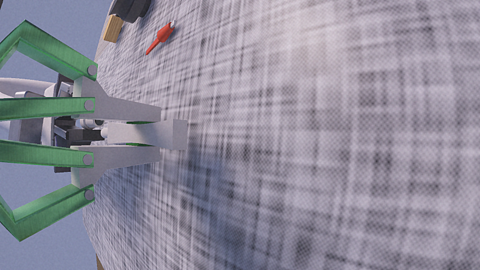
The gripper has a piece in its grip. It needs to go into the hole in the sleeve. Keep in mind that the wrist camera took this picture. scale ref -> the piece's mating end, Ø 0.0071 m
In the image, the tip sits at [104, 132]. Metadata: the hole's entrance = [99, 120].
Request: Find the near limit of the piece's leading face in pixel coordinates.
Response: [100, 133]

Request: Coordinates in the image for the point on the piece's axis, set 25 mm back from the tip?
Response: [121, 133]

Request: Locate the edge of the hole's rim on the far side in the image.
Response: [103, 120]

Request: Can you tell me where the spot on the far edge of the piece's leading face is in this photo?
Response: [109, 132]

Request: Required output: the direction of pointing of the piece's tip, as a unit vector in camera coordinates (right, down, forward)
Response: [-0.85, -0.02, 0.52]

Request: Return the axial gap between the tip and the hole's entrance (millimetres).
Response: 6.0

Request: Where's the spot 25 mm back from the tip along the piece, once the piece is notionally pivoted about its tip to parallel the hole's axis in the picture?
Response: [123, 133]

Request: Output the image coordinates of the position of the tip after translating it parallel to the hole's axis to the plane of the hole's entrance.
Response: [101, 132]

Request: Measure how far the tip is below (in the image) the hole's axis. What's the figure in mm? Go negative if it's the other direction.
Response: 8.8

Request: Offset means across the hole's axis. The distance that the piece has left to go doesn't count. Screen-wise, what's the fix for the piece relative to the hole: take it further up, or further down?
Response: Take it further up on the screen.

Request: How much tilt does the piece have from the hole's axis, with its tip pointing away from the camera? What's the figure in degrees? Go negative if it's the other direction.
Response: 2

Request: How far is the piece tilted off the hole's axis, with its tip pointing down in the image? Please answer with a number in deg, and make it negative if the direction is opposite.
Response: 0

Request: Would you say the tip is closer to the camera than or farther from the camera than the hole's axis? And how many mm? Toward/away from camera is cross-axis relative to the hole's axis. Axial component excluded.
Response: 1.5 mm farther

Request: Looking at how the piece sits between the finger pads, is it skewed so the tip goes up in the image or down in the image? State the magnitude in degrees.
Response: 0°
